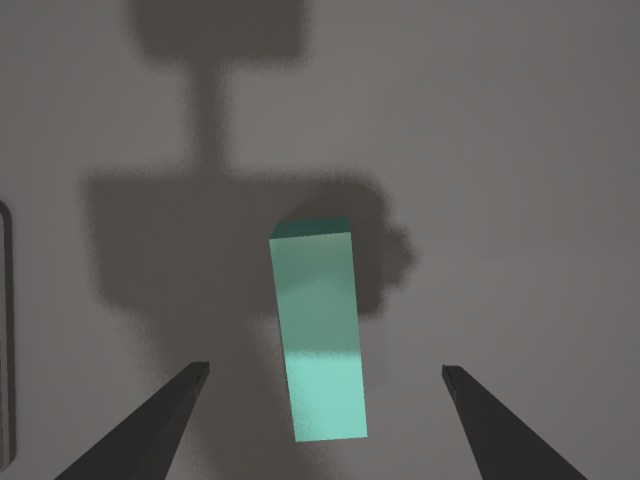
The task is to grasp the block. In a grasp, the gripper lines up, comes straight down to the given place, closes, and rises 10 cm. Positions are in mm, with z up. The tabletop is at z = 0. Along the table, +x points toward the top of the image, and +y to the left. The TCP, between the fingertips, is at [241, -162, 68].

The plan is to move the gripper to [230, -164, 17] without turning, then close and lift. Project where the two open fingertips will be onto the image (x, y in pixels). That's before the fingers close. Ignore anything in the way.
[244, 328] and [416, 330]

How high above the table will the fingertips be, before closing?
17 mm

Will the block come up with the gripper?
Yes

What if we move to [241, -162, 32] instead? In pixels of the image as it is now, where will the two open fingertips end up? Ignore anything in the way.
[231, 320] and [420, 322]

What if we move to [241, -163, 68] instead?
[213, 366] and [445, 369]

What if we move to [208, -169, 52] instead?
[244, 418] and [445, 421]

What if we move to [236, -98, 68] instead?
[27, 378] and [254, 381]

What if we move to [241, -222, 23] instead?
[373, 312] and [554, 315]

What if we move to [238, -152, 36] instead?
[206, 330] and [397, 333]

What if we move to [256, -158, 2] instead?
[236, 264] and [402, 265]
